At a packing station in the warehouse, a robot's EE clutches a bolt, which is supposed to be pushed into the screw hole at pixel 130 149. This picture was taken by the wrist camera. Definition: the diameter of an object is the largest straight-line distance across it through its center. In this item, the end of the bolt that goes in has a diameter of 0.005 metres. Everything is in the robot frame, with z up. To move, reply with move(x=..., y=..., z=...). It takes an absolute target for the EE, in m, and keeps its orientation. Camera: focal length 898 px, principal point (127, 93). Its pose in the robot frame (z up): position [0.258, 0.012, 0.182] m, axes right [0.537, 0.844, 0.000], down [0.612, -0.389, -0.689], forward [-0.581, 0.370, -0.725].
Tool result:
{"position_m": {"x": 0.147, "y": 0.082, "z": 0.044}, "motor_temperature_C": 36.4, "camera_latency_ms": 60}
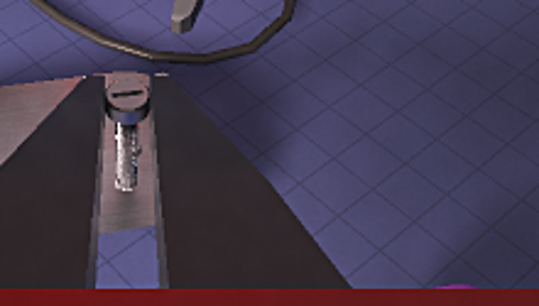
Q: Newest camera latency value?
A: 60 ms
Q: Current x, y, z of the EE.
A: {"x": 0.147, "y": 0.082, "z": 0.044}
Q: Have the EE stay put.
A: move(x=0.147, y=0.082, z=0.044)
